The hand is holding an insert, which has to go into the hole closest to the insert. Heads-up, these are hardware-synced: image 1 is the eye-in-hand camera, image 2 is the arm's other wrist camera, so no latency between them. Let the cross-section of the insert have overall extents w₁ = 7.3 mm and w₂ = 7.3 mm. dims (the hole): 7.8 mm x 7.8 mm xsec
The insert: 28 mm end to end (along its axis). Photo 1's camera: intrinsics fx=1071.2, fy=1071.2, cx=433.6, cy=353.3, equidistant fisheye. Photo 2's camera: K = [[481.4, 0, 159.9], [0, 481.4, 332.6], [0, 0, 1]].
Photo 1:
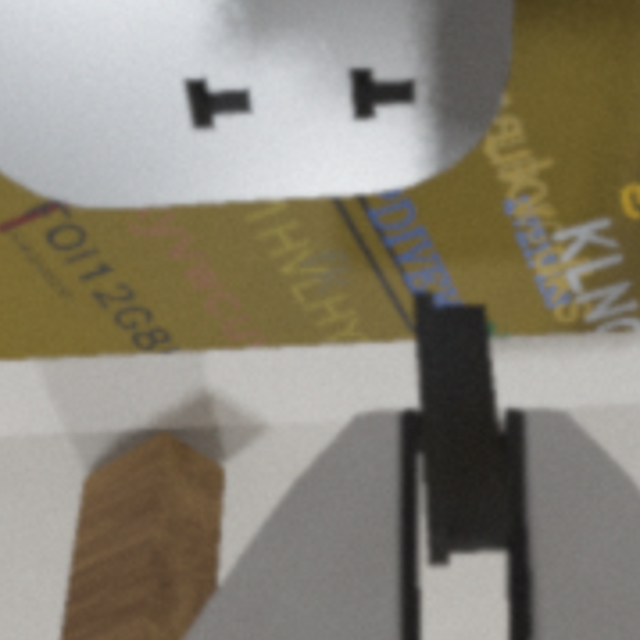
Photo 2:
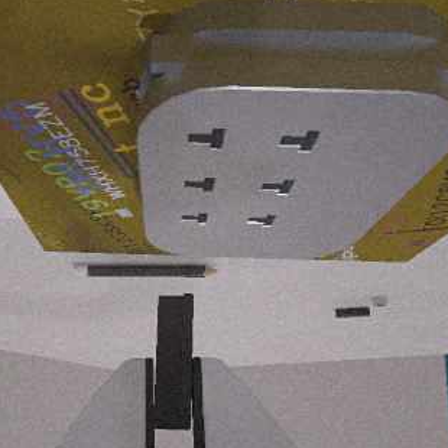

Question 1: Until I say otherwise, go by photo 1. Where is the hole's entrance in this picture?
[383, 93]
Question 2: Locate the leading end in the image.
[449, 312]
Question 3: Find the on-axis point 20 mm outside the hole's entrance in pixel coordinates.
[386, 195]
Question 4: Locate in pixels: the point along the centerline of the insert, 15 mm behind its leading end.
[459, 430]
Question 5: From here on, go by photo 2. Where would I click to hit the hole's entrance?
[206, 139]
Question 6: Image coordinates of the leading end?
[175, 297]
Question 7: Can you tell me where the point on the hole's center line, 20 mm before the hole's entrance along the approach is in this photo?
[204, 220]
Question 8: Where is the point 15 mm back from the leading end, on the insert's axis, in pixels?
[173, 367]
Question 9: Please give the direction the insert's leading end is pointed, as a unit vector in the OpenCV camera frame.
[0.03, -0.98, 0.20]
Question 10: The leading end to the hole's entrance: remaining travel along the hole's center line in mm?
37.8 mm
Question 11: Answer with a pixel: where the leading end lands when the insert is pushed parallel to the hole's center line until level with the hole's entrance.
[180, 136]
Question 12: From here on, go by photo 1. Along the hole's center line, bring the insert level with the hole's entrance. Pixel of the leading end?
[430, 96]
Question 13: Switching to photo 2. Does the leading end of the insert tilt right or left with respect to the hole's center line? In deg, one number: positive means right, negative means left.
0
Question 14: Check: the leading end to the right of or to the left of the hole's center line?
left
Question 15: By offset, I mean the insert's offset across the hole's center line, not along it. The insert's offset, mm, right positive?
-5.9 mm
